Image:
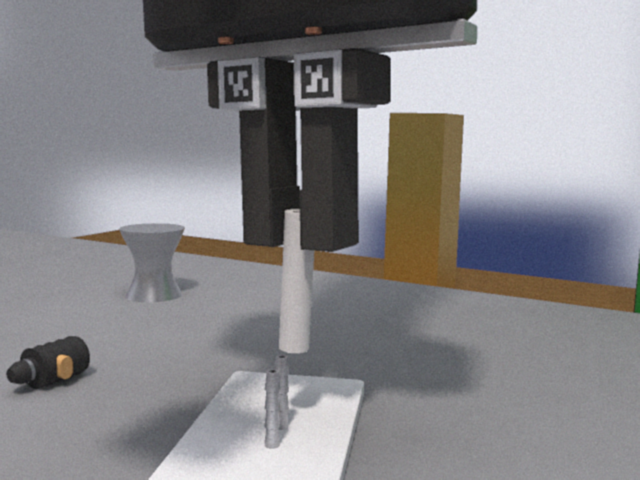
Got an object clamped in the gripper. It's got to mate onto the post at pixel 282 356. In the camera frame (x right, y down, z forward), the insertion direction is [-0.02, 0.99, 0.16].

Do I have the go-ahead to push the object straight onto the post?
No. Tilt the object's upper end 2.1 degrees left, pivoting on its lower end. Shift the object 4 mm left and 7 mm closer to the camera. Then slide it straight on.
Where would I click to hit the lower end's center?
(293, 348)
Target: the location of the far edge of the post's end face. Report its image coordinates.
(282, 354)
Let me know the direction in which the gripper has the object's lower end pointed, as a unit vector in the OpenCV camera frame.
[-0.06, 0.98, 0.18]
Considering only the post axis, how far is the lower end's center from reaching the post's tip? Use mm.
1 mm
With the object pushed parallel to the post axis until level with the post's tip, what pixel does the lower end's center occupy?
(293, 350)
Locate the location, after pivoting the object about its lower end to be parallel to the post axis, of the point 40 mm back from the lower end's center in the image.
(295, 239)
